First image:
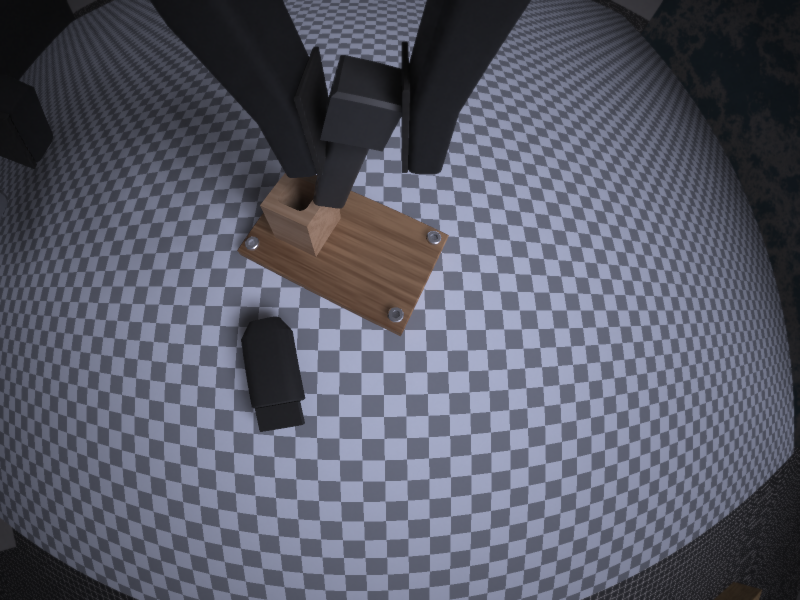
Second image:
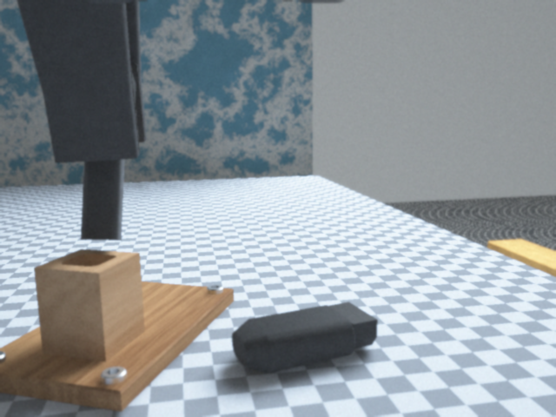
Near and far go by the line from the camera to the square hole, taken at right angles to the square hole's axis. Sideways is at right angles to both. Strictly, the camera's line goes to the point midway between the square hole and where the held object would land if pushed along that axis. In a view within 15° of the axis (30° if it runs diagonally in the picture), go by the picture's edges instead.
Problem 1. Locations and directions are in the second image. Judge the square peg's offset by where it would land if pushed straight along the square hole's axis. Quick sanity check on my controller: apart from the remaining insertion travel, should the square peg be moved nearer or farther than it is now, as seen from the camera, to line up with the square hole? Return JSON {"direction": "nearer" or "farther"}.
{"direction": "nearer"}
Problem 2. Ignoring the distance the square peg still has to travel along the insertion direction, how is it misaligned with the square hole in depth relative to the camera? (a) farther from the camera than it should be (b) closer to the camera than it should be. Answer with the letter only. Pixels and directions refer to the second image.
a
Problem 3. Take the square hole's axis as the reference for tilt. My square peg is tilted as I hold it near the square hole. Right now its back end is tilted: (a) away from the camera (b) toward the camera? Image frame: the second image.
a
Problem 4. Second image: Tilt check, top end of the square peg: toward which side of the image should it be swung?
Left
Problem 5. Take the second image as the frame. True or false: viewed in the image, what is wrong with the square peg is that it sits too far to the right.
True
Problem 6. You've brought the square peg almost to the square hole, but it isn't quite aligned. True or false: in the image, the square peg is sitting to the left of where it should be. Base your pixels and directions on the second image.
False
